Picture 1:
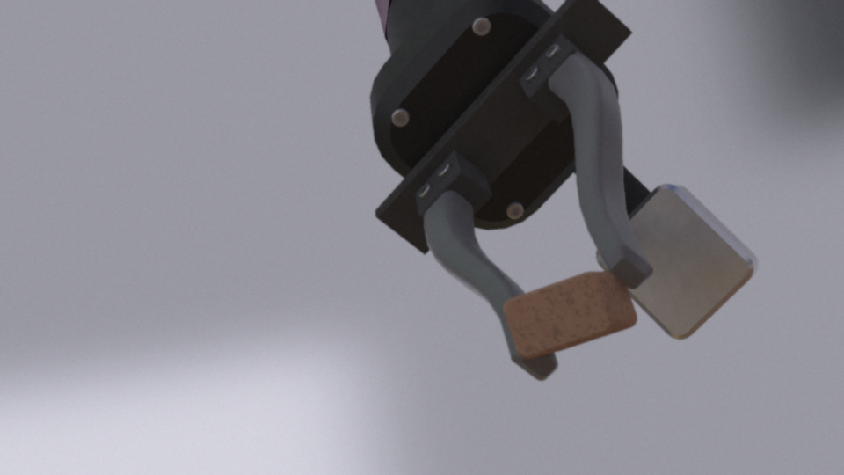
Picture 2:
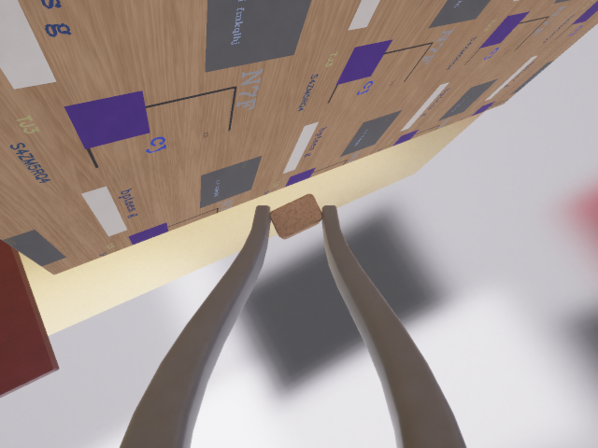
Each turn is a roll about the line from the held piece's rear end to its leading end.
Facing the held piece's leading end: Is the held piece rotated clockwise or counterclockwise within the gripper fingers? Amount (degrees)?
Clockwise, 25°
